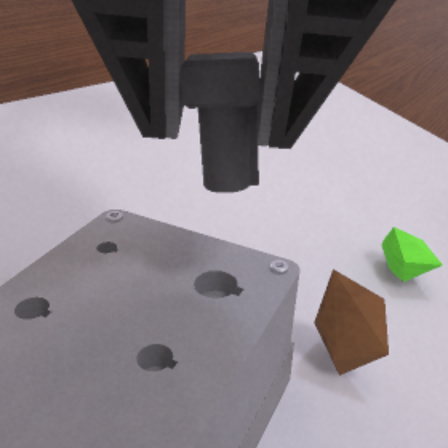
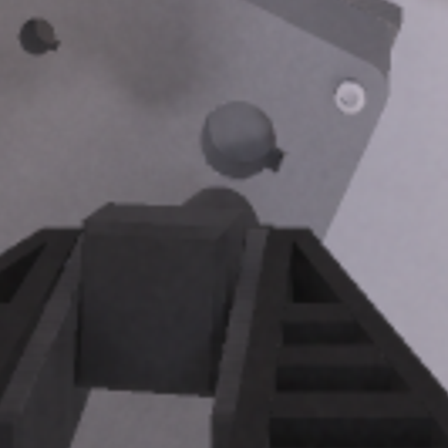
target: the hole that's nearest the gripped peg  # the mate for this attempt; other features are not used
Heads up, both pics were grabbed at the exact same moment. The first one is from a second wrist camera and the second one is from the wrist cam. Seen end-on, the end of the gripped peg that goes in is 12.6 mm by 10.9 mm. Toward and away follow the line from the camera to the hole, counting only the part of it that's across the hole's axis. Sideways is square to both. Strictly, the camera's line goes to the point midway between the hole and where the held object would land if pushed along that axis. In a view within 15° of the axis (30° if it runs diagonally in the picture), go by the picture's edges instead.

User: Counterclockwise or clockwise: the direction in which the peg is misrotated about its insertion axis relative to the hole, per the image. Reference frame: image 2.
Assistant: counterclockwise
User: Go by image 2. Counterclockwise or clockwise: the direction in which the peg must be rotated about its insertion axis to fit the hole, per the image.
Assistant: clockwise
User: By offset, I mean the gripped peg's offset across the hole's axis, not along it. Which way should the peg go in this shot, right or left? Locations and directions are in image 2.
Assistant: It should go left.
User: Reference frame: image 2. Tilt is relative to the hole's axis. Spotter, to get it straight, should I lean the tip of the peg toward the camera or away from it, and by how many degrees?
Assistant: Toward the camera, 6°
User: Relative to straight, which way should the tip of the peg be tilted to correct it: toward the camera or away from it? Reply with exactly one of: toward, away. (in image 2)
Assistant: toward
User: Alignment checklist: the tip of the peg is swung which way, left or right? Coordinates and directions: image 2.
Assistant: right
